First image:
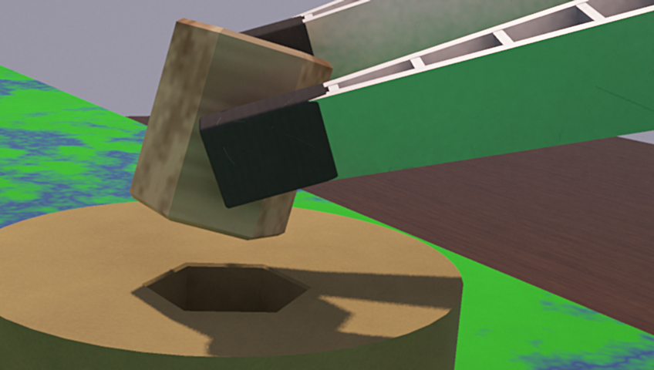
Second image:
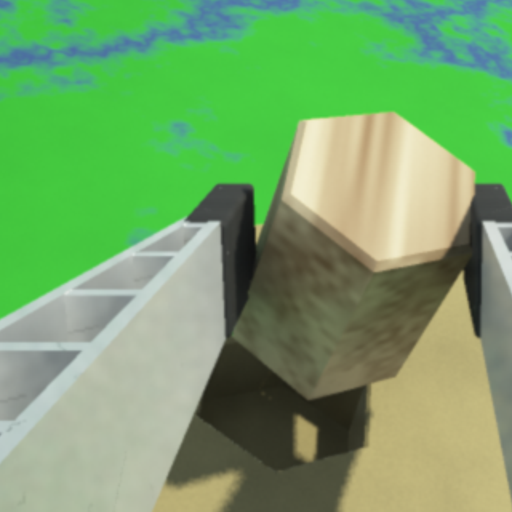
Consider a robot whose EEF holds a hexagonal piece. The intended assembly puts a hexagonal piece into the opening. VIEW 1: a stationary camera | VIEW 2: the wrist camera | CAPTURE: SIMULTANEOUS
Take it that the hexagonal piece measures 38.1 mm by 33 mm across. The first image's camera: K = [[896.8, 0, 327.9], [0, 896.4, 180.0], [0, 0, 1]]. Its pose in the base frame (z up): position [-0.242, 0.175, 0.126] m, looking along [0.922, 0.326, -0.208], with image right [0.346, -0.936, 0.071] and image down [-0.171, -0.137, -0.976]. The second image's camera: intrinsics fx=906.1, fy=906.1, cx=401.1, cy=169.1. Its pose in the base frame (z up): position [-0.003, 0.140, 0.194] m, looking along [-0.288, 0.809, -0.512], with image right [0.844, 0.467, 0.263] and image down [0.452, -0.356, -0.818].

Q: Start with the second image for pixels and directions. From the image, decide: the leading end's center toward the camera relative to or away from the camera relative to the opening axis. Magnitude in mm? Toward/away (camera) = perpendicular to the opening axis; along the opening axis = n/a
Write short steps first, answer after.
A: The second image: leading end at (320, 320), opening at (287, 392)
The first image: leading end at (206, 217), opening at (227, 285)
Let g be the gap along the axis, d the offset away from the second image's camera, and s the offset to the right in the second image
s ≈ 2.3 mm
In the second image it looks 15.3 mm out along the axis: 0.69 g + 0.72 d - 0.01 s = 15.3
In the first image it looks -5.8 mm across the axis (right is positive): -1.0 d + 0.05 s = -5.8
Solving: g = 16.0 mm, d = 5.9 mm
Final answer: away, 5.9 mm
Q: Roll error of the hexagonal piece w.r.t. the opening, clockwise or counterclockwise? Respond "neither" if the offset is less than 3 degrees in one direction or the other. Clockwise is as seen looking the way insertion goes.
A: neither
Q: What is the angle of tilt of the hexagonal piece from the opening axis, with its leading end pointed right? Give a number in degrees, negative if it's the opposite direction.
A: -5
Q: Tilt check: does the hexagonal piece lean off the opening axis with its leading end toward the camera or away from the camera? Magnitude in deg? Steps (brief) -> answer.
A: Leading end at (320, 320)
30 mm back along its center line: (363, 229)
If it were straight, that would be at (355, 201)
The difference has a component of 20.4 px toward the camera
At about 3.09 px/mm, that's 20.4 / 3.09 = 6.6 mm
Its top leans asin(6.6 / 30) = 13° that way, so its leading end points away from the camera
Final answer: away, 13 degrees
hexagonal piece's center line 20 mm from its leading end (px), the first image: (229, 137)
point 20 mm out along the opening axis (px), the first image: (231, 204)
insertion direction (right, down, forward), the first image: [-0.07, 0.98, 0.21]
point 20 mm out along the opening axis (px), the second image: (308, 321)
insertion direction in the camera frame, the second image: [-0.26, 0.82, 0.51]
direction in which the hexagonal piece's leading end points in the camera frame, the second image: [-0.32, 0.66, 0.68]
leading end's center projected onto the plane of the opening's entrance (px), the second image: (303, 375)
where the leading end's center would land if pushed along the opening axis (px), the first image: (204, 281)
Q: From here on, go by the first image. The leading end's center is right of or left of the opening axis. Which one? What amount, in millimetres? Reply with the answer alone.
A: left, 5.7 mm
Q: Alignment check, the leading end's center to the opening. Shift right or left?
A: right
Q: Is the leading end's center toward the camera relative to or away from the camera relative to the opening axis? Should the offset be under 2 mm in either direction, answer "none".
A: away
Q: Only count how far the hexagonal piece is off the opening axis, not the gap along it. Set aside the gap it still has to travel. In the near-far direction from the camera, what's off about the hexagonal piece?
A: It's too far from the camera.
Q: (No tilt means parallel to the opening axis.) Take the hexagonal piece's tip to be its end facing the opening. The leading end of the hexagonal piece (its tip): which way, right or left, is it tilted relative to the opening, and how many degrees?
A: Left, 13°
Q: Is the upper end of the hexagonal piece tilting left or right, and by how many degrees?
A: Right, 13 degrees
